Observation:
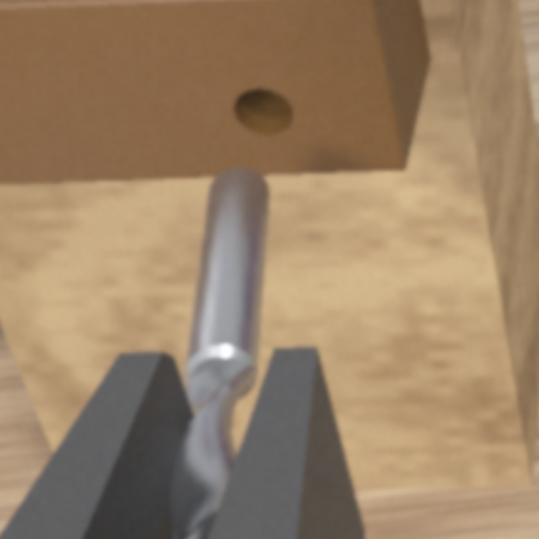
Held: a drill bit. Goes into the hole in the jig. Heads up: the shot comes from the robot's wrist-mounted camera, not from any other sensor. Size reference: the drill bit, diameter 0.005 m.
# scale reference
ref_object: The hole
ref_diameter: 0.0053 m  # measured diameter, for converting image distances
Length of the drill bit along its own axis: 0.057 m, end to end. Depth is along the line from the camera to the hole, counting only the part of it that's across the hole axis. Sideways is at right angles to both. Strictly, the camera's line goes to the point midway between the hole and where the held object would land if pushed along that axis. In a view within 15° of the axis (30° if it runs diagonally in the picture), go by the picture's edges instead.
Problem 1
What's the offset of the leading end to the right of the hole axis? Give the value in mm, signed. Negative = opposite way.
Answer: 0.2
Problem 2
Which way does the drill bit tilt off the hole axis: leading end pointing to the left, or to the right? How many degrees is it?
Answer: Left, 7°
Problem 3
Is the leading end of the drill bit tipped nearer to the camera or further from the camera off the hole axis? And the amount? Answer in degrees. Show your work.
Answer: If it were straight, the drill bit would be seen about 44° from end-on
It's seen about 31° from end-on
Its back end leans 44 - 31 = 13° nearer to the camera, so its leading end points further from the camera
So: Further, 13°
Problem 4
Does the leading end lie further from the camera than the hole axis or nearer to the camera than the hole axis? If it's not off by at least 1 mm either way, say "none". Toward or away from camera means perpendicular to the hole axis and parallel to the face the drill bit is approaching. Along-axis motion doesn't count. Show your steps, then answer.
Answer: Leading end at (239, 190), hole at (263, 112)
Gap along the axis ≈ 12.5 mm
Pushed straight in, it lands at (271, 97)
Its miss has a component of 16.5 px nearer to the camera
Scale that way ≈ 8.56 px/mm
Offset = 16.5 / 8.56 = 1.9 mm
So: Nearer
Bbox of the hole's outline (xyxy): [233, 88, 293, 134]
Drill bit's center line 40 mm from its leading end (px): (205, 523)
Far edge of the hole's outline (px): (256, 133)
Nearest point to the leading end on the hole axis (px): (231, 206)
